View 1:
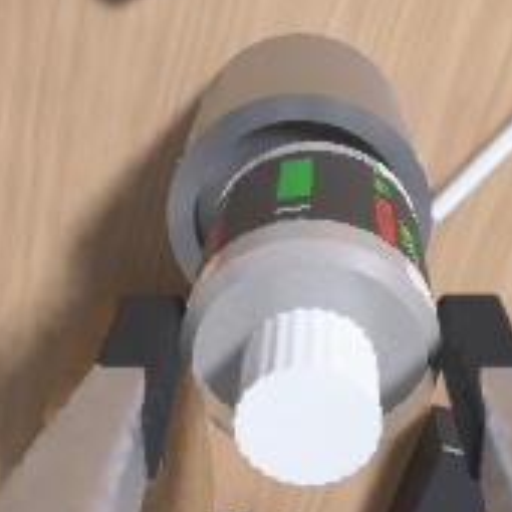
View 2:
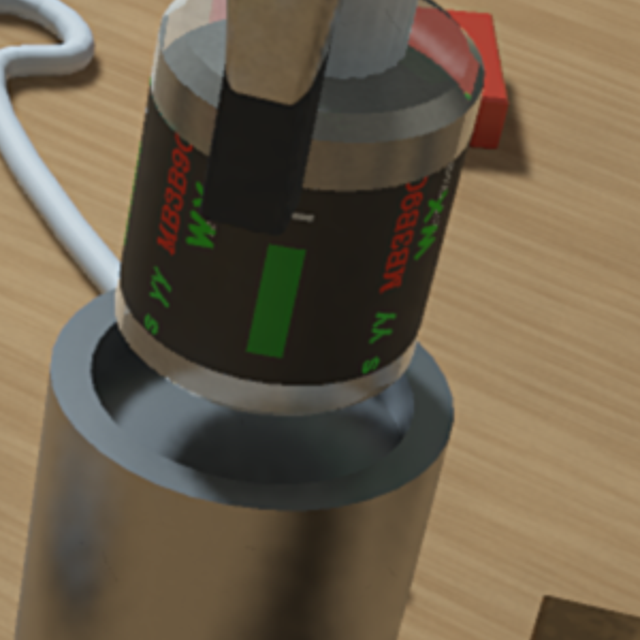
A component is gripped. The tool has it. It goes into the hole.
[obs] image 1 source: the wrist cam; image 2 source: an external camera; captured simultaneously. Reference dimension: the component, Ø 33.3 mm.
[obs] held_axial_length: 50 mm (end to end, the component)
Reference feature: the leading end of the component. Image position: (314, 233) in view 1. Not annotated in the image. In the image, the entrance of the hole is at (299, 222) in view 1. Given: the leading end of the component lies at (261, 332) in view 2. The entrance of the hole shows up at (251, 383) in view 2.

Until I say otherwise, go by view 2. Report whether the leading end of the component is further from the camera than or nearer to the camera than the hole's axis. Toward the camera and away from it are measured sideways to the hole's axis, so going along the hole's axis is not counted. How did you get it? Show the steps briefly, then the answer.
View 2: leading end at (261, 332), hole at (251, 383)
View 1: leading end at (314, 233), hole at (299, 222)
Let g be the gap along the axis, d the offset away from view 2's camera, and s the offset to the right in view 2
s ≈ 0.0 mm
In view 2 it looks 5.7 mm out along the axis: 0.82 g + 0.58 d = 5.7
In view 1 it looks 2.4 mm across the axis (right is positive): 0.99 d + 0.15 s = 2.4
Solving: g = 5.2 mm, d = 2.4 mm
Final answer: Further

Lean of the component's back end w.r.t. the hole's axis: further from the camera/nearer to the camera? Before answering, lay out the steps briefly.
If it were straight, the component would be seen about 56° from end-on
It's seen about 54° from end-on
Its back end leans 56 - 54 = 2° nearer to the camera, so its leading end points further from the camera
Final answer: Nearer
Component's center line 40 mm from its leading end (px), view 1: (309, 376)
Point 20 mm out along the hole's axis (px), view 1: (299, 276)
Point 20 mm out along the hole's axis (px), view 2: (281, 232)
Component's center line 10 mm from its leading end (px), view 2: (277, 259)
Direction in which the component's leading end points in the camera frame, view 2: [-0.06, 0.72, 0.69]
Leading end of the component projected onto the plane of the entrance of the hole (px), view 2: (253, 371)
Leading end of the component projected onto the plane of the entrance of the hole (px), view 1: (314, 220)

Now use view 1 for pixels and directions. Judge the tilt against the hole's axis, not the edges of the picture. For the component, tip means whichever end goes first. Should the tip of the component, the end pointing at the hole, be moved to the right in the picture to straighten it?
No
